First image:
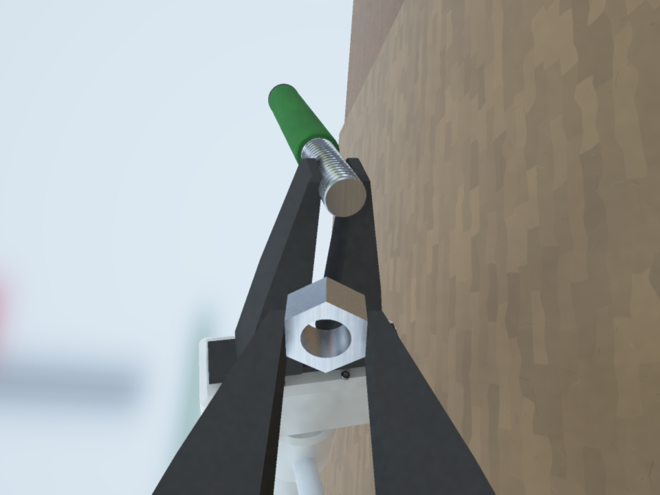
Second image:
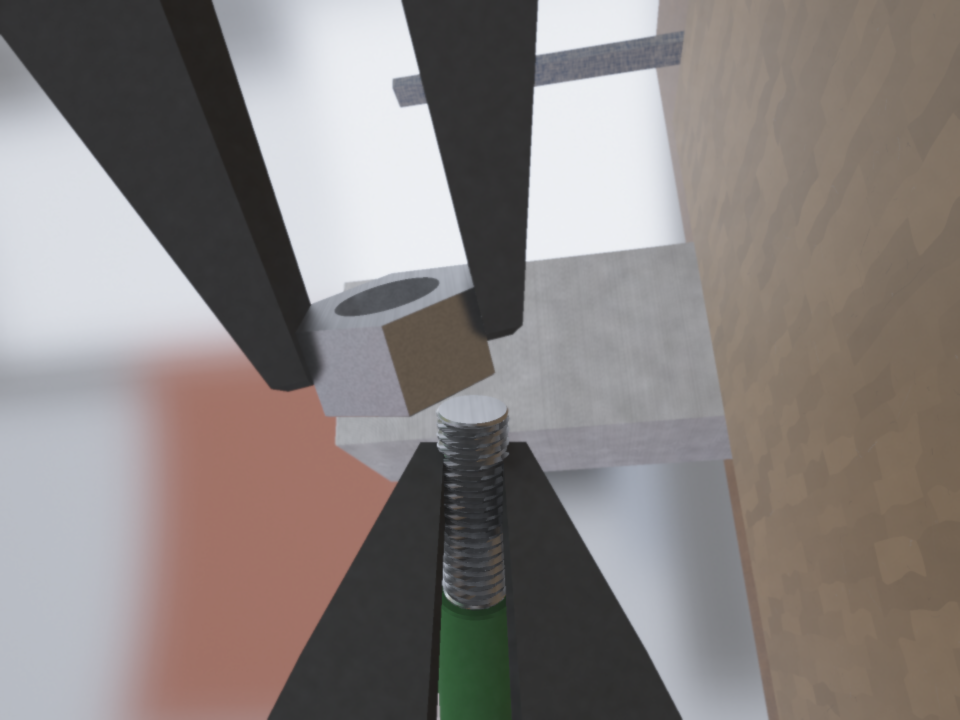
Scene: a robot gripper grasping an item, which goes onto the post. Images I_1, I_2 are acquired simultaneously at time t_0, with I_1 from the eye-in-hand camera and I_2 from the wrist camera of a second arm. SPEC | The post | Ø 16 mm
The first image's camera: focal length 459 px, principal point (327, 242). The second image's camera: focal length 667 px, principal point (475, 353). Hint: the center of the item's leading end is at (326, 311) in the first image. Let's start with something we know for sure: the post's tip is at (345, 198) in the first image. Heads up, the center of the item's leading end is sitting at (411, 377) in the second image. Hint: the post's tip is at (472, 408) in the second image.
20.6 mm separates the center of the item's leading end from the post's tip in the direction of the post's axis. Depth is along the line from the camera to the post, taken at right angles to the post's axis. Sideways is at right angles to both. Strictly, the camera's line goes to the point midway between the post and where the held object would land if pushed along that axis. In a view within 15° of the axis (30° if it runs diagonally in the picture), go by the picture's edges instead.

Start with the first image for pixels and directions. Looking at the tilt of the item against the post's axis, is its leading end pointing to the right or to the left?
Right

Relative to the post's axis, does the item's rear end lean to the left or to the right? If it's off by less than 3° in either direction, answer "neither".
Left

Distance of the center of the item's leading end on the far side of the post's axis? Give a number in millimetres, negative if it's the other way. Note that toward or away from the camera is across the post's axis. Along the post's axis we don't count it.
+25.6

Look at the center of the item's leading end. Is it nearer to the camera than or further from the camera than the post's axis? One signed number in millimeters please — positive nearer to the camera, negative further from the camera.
-25.6
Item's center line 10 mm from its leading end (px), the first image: (325, 331)
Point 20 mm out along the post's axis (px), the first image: (361, 224)
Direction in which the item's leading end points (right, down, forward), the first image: [0.00, -0.50, 0.86]
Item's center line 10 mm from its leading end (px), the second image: (393, 318)
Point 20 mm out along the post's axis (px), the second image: (471, 318)
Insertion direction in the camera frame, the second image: [0.01, 0.94, 0.34]
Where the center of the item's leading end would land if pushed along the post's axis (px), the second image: (417, 491)
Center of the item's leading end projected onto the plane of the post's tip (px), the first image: (314, 278)

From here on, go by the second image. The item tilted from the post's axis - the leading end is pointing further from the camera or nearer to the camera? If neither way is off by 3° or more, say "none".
none
